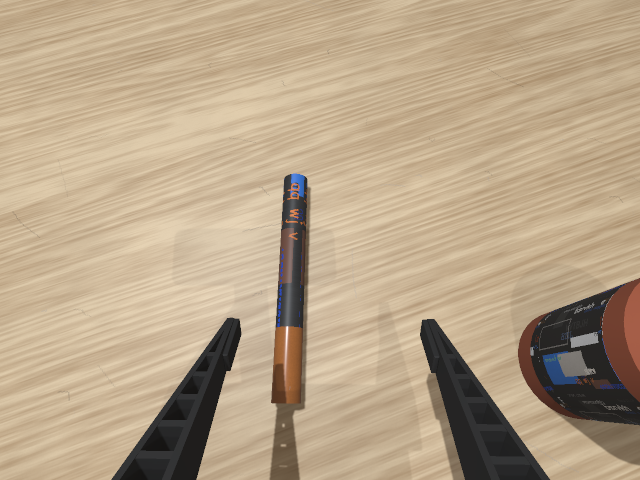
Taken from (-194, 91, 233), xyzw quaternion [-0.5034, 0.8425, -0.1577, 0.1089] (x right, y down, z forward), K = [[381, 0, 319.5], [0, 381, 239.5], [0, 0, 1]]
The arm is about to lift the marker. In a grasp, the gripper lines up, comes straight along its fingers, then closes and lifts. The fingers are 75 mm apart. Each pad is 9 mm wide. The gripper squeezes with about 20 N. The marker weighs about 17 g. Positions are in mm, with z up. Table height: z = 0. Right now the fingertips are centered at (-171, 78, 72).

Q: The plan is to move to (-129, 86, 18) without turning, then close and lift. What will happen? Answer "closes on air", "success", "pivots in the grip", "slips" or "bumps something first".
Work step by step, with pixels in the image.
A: Open fingertips: (219, 284) and (348, 285)
Their height above the table: 18 mm
Way in: clear.
The fingers overlap it by 2 mm from their tips.
They meet a corner or a slope.
That's too steep for friction to hold.
Answer: slips
